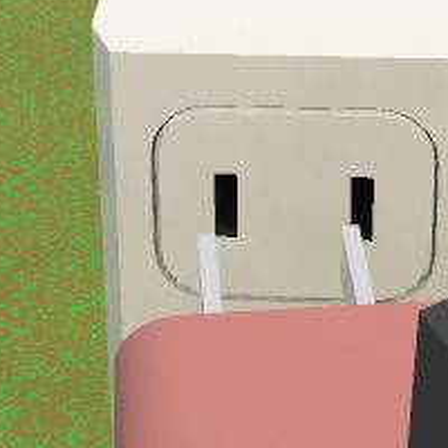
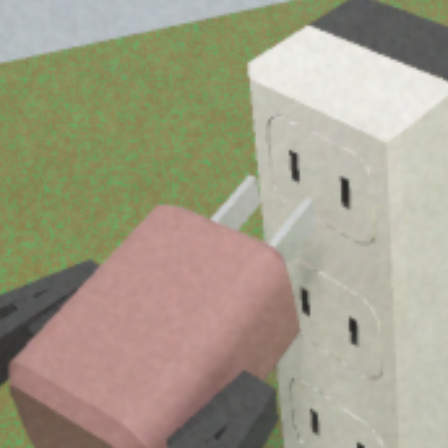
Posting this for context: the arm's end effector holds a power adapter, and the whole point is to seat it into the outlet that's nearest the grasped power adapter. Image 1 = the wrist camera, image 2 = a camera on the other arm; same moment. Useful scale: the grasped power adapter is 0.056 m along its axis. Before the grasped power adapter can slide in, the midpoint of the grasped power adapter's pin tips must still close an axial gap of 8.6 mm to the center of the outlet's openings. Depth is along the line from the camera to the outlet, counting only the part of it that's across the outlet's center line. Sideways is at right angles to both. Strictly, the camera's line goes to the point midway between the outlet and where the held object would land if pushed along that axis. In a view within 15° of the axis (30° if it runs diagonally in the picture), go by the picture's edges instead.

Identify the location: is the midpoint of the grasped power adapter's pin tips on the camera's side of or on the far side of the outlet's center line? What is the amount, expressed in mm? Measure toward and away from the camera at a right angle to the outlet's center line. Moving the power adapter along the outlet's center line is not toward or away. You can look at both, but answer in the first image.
0.6 mm to the camera's side

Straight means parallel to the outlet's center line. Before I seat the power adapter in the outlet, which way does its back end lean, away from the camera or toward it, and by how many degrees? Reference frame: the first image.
Away from the camera, by 7 degrees.

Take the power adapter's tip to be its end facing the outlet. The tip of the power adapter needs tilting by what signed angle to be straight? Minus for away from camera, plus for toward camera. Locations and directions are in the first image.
-7°

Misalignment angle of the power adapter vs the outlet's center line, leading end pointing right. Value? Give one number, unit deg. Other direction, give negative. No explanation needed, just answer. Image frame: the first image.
-8

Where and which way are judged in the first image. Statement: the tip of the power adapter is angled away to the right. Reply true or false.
false

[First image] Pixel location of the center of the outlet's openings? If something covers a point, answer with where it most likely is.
[293, 207]

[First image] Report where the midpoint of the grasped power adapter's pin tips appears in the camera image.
[277, 254]

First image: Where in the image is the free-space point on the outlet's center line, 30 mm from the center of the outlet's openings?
[281, 418]

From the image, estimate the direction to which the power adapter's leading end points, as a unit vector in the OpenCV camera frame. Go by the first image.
[-0.05, -0.50, 0.86]

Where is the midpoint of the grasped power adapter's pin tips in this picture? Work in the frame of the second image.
[284, 198]

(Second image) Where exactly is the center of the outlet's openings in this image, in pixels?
[319, 179]

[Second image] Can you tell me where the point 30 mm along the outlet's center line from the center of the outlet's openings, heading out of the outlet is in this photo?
[204, 269]

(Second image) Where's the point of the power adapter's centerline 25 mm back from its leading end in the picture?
[201, 298]

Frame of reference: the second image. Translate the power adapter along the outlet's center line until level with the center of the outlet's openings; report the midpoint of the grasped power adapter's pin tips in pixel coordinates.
[314, 174]

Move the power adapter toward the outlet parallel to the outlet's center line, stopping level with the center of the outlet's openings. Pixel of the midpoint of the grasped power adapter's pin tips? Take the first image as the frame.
[281, 201]
